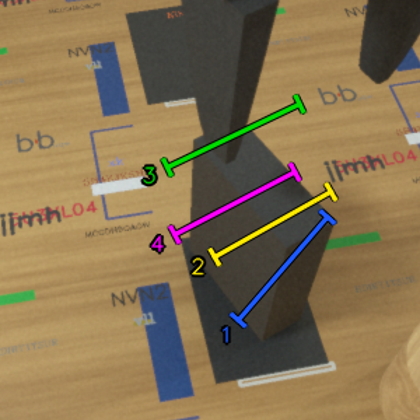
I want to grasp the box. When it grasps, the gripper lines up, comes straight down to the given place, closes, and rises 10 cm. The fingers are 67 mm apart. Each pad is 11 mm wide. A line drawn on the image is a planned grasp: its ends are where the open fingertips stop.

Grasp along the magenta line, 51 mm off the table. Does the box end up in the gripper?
Yes.
